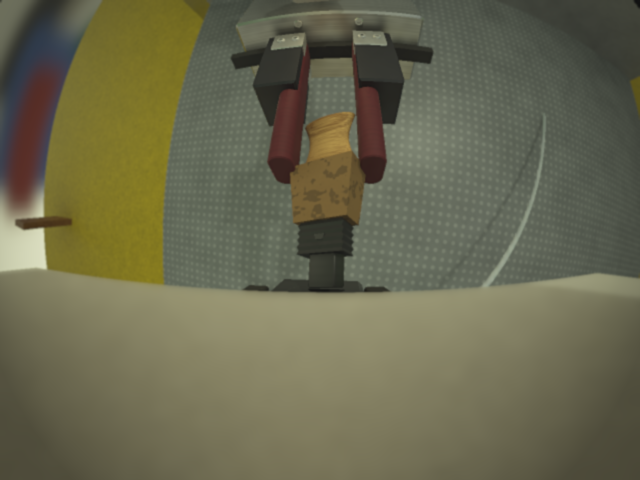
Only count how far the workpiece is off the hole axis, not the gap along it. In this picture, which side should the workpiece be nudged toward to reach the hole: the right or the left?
It should be nudged toward the right.

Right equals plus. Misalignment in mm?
-0.9 mm

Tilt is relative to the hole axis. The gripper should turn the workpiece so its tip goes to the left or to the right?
So the tip goes to the right.

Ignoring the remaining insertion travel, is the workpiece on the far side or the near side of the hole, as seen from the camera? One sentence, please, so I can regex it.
It is on the near side.

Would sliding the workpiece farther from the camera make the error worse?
No

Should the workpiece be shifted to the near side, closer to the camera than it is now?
No

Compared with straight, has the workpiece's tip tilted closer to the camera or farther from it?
Closer to the camera.
